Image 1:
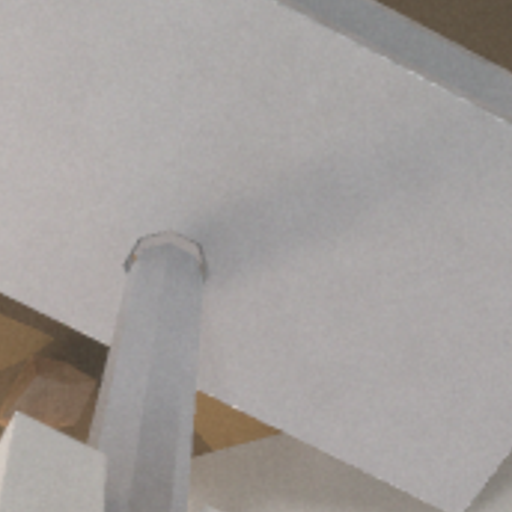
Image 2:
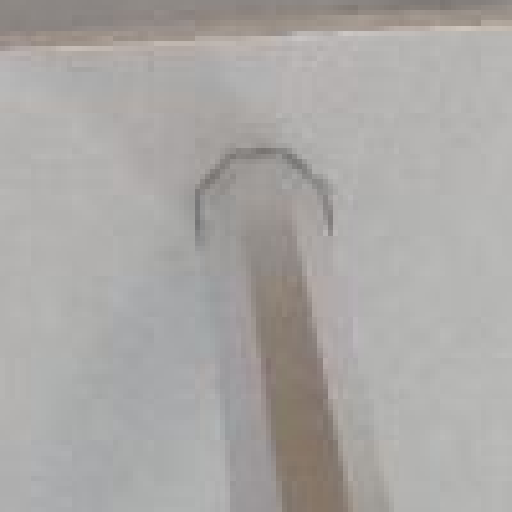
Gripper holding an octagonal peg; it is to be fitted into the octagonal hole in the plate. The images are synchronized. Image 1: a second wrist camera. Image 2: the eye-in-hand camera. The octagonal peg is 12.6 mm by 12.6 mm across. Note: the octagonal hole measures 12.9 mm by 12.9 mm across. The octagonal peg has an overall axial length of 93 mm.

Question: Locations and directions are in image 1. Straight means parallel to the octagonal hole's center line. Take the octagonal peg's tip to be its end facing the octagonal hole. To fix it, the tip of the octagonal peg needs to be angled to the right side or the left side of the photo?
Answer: It needs to be angled to the left side.
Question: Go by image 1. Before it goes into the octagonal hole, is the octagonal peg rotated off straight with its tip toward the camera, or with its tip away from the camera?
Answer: It's rotated with its tip away from the camera.
